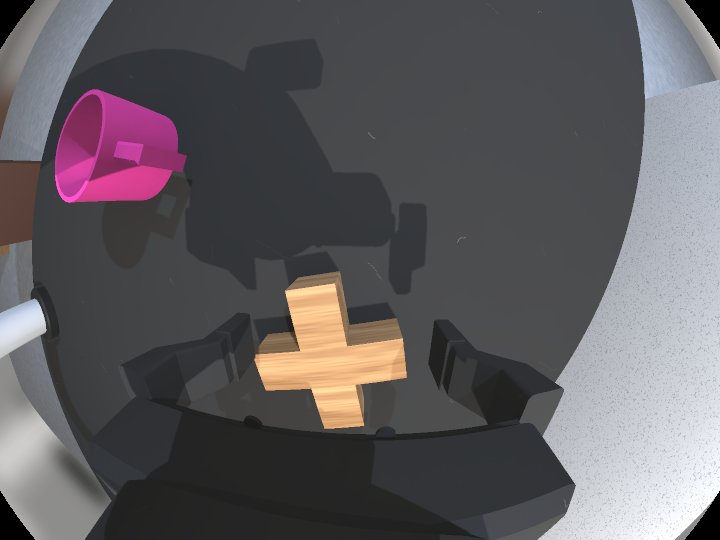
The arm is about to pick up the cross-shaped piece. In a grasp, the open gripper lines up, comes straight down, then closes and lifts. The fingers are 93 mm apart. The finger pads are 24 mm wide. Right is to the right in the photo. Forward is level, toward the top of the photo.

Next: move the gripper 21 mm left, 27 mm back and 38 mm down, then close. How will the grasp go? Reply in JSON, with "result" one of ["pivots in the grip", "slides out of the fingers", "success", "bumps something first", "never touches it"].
{"result": "bumps something first"}
